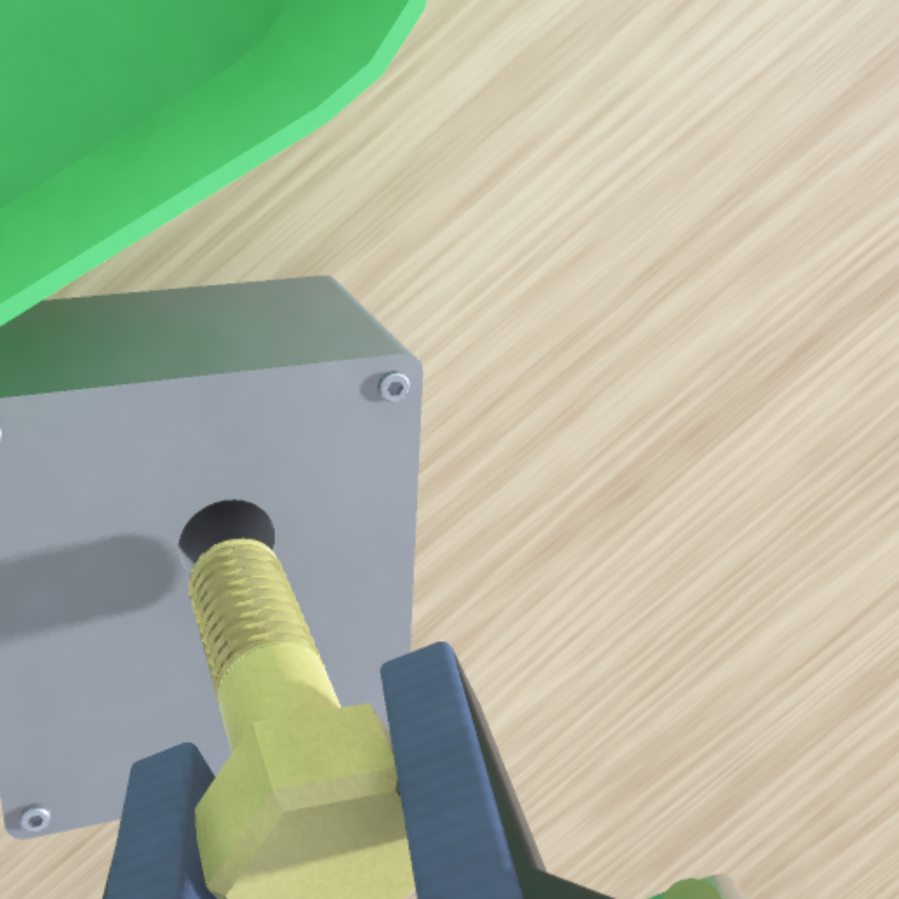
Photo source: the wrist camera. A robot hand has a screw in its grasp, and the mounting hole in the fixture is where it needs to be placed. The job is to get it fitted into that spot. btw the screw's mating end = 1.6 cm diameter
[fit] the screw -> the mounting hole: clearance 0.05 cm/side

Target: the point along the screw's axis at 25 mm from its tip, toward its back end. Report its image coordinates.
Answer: x=270, y=682

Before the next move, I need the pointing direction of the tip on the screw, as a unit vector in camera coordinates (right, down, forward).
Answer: [-0.24, -0.36, 0.90]

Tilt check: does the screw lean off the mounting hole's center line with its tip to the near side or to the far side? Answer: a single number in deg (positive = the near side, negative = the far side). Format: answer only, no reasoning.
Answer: 1

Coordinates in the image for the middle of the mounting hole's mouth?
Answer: x=227, y=543

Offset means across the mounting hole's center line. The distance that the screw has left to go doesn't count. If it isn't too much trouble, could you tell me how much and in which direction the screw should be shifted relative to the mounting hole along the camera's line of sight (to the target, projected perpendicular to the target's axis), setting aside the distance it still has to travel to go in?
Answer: 1.8 mm toward the camera

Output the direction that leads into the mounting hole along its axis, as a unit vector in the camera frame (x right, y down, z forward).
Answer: [-0.25, -0.34, 0.91]

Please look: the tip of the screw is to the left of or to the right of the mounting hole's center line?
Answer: Left

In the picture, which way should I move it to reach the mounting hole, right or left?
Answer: right

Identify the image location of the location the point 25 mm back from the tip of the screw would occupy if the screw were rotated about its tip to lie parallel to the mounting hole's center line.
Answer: x=271, y=679

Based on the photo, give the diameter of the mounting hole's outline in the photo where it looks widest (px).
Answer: 99

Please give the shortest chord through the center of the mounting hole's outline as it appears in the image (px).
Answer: 82

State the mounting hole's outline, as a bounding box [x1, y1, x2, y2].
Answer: [178, 499, 274, 585]

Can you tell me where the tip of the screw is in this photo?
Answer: x=234, y=577

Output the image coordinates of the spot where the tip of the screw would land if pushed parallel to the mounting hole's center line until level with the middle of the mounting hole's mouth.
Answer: x=225, y=552
